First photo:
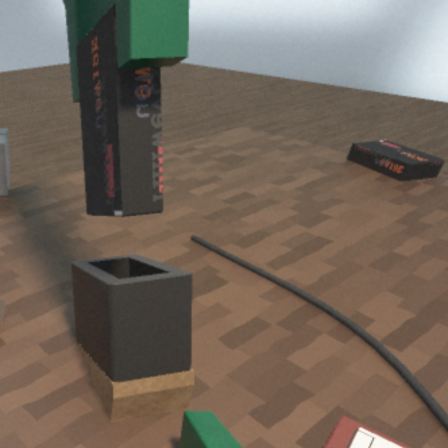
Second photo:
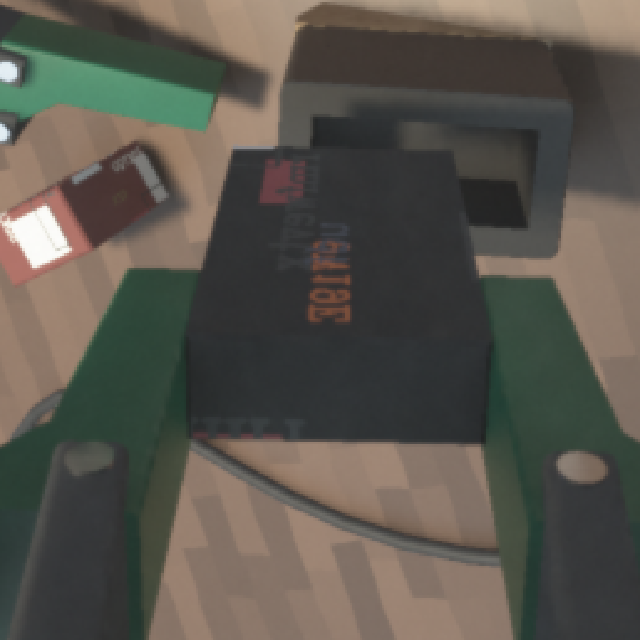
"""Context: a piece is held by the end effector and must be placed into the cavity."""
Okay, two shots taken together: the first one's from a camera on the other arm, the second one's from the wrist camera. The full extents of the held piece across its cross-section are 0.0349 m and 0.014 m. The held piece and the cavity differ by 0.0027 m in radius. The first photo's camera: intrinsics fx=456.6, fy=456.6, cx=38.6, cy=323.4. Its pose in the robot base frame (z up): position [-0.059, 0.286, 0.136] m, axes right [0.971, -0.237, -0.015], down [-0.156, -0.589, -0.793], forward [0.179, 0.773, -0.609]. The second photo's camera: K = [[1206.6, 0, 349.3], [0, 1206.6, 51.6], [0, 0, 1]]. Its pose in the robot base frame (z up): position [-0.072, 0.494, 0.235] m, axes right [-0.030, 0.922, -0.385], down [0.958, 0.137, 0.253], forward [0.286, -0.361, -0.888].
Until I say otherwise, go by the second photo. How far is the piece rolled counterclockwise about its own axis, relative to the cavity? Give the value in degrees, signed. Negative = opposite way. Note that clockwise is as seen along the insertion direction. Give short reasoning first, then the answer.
Across its tip, its midline runs from [237, 184] to [446, 189]
Matched to the cavity, that would run from [237, 181] to [446, 192]
So it's rolled about 2° counterclockwise
=> 2
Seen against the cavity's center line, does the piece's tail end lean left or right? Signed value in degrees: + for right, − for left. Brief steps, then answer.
Tip at [342, 187]
50 mm back along its center line: [338, 352]
If it were straight, that would be at [326, 352]
The difference has a component of 12.2 px right
At about 8.22 px/mm, that's 12.2 / 8.22 = 1.5 mm
Its tail end leans asin(1.5 / 50) = 2° that way, so its tip points left
=> 2
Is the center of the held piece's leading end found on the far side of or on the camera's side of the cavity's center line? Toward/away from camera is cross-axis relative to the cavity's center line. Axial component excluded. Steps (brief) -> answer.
The second photo: tip at [342, 187], cavity at [421, 173]
The first photo: tip at [121, 214], cavity at [124, 266]
Let g be the gap along the axis, d the offset away from the second photo's camera, and s the offset to the right in the second photo
s ≈ -13.4 mm
In the second photo it looks 1.5 mm out along the axis: 0.39 g + 0.92 d + 0.07 s = 1.5
In the first photo it looks 18.4 mm out along the axis: 0.98 g + 0.07 d + 0.17 s = 18.4
Solving: g = 21.6 mm, d = -6.5 mm
=> Camera's side
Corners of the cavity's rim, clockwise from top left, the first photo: [86, 262], [128, 257], [171, 272], [119, 279]
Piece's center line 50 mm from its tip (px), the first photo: [114, 55]
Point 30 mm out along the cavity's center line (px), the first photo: [122, 188]
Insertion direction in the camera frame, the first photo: [0.09, 0.95, 0.29]
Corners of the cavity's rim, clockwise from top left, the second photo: [311, 114], [540, 129], [528, 230], [306, 214]
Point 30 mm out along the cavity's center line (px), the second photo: [426, 248]
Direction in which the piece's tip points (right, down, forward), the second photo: [0.00, -0.30, 0.95]
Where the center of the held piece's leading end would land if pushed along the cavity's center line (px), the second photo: [346, 138]
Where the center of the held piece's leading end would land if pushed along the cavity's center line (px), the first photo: [123, 274]
